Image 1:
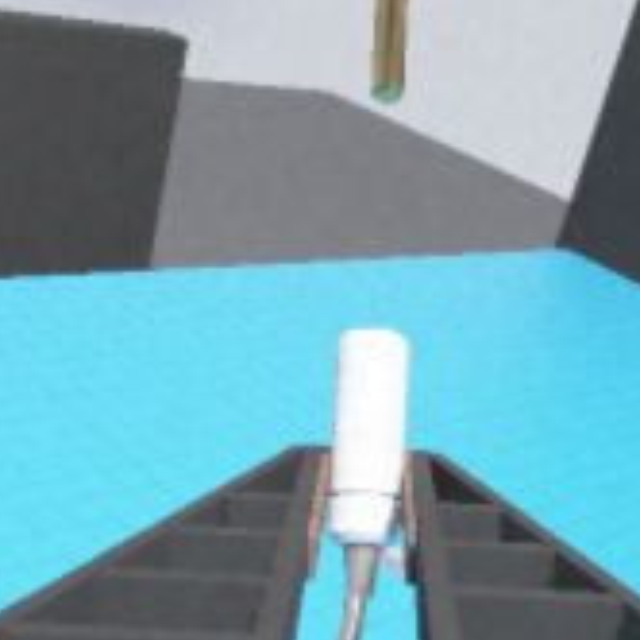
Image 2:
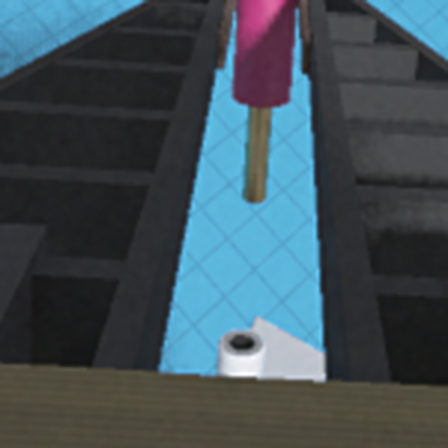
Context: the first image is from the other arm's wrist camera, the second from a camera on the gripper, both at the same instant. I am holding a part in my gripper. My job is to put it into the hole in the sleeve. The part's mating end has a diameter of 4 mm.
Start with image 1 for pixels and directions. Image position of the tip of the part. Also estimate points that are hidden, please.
x=387, y=97
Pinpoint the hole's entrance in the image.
x=372, y=340
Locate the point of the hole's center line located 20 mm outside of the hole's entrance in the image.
x=380, y=185
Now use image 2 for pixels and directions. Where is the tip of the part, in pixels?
x=254, y=200
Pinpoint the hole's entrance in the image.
x=242, y=343
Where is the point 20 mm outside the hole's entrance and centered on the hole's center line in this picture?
x=249, y=241
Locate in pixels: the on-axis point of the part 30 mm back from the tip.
x=266, y=24
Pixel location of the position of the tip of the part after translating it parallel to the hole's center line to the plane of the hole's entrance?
x=243, y=357
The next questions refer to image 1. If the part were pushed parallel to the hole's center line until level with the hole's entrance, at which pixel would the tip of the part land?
x=374, y=329
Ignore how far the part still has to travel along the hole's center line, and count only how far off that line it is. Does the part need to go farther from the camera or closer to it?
Farther from the camera, by 3.7 mm.
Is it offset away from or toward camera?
Toward
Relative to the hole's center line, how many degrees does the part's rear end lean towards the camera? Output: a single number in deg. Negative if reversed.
-0.1
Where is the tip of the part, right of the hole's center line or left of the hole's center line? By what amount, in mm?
Right, 0.2 mm
